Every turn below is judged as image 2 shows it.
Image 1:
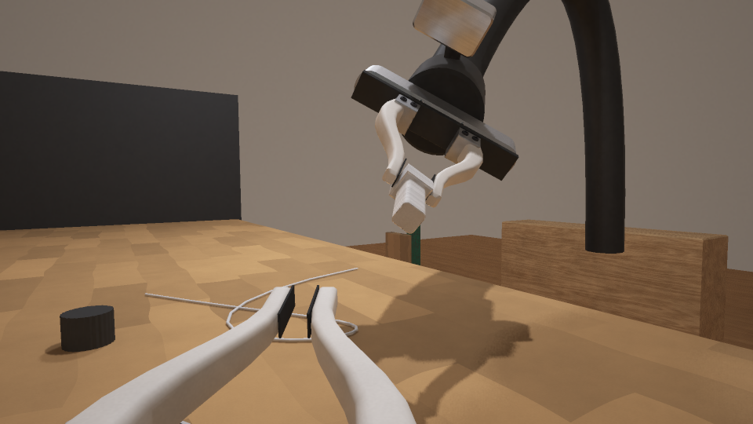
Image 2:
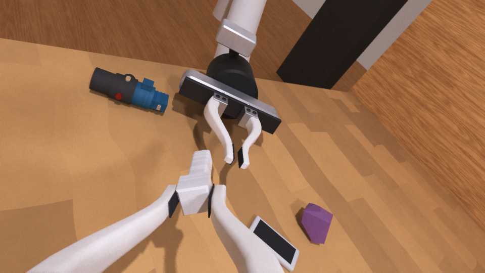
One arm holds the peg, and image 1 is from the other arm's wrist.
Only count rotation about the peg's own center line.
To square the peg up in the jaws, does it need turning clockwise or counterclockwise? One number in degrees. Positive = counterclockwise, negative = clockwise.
-9
